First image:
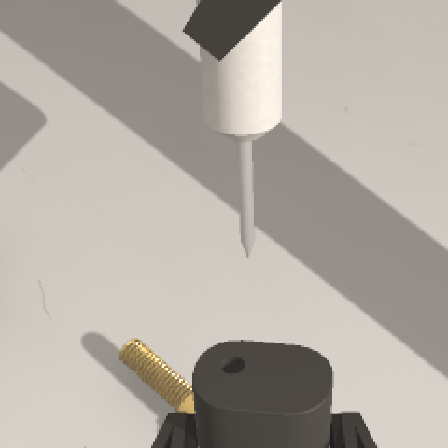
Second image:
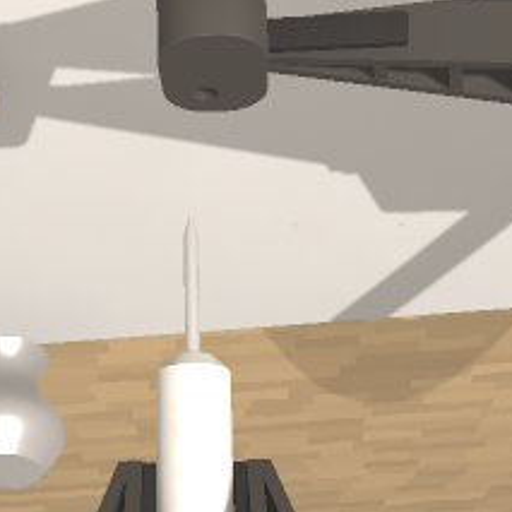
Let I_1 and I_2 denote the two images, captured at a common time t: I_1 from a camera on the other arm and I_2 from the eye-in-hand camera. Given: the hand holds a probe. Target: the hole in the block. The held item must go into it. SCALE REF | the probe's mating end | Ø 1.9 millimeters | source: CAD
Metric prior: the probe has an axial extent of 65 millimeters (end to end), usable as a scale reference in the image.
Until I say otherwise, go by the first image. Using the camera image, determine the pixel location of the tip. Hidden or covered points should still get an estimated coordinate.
(248, 257)

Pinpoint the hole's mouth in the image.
(232, 364)

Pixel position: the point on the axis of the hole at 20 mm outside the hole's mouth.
(226, 261)

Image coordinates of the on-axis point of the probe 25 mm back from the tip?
(242, 91)

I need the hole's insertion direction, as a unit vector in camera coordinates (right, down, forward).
[0.02, 0.75, 0.66]

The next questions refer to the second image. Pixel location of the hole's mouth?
(204, 94)

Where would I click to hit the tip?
(190, 215)

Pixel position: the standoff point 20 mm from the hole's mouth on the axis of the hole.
(207, 225)

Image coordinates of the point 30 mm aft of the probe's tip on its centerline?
(194, 436)

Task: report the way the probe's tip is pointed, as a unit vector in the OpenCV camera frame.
[-0.01, -0.96, 0.29]

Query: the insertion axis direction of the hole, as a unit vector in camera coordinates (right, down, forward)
[-0.01, -0.96, 0.29]

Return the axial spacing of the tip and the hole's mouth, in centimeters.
1.94 cm

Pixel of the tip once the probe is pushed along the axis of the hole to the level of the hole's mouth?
(188, 85)

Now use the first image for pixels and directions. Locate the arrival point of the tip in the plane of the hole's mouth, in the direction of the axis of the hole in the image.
(251, 357)

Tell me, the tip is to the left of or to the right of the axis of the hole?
Right

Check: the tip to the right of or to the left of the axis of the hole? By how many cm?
Right, 0.30 cm

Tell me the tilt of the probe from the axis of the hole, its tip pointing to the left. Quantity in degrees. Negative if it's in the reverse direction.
0.0

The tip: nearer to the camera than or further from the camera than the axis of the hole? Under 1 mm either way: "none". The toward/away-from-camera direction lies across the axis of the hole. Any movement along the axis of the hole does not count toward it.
Further

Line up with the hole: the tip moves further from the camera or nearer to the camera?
Nearer

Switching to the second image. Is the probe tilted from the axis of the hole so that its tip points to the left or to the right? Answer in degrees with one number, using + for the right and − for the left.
0.0
